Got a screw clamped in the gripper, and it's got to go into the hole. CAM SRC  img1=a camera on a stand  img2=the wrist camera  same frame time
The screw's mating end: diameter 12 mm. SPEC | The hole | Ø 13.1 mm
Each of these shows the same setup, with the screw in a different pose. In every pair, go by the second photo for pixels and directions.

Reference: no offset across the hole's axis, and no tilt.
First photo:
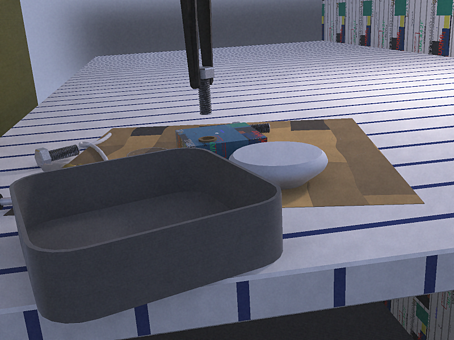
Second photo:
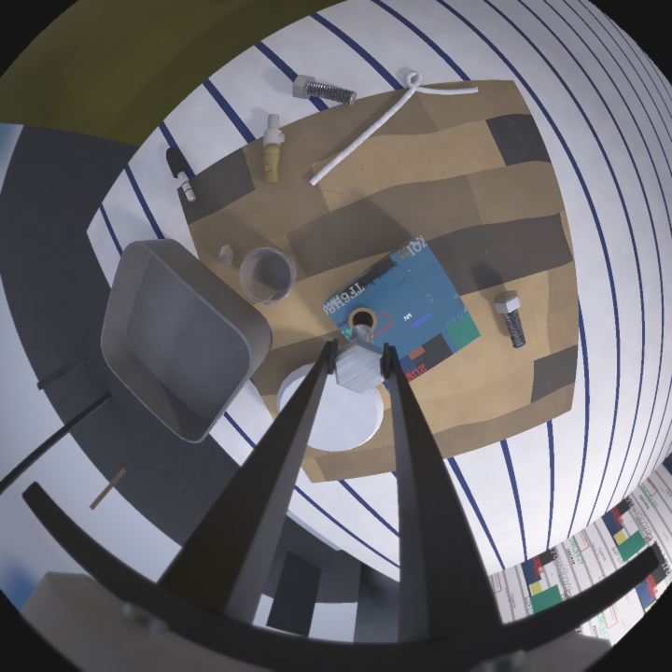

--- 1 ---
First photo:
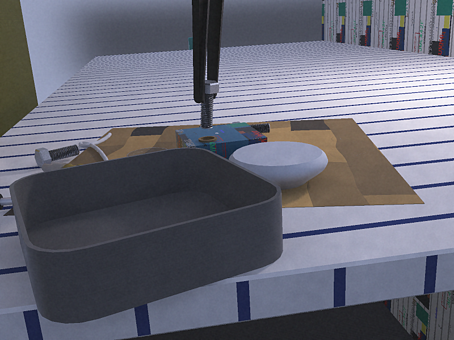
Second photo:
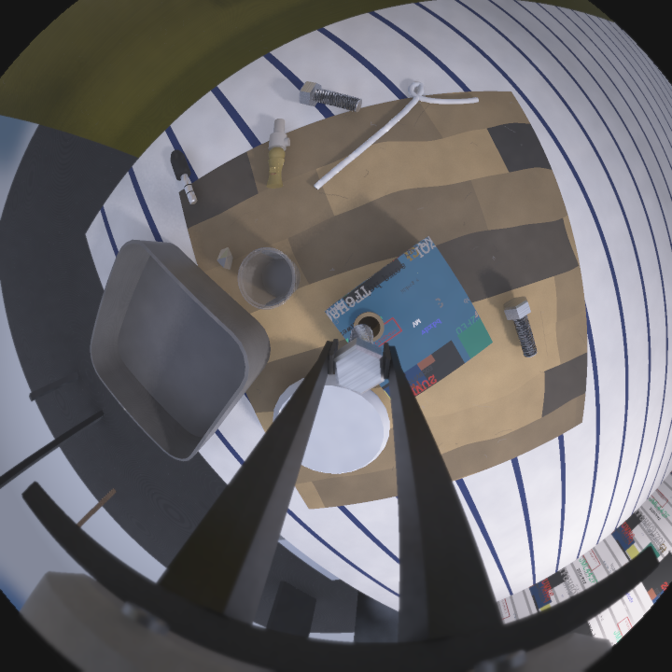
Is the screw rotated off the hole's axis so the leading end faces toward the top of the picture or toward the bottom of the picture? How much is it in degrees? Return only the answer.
Up, 6.6°

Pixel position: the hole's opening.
(368, 327)

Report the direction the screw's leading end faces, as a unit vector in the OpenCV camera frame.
[0.13, -0.33, 0.93]

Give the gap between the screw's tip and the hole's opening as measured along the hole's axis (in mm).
12 mm
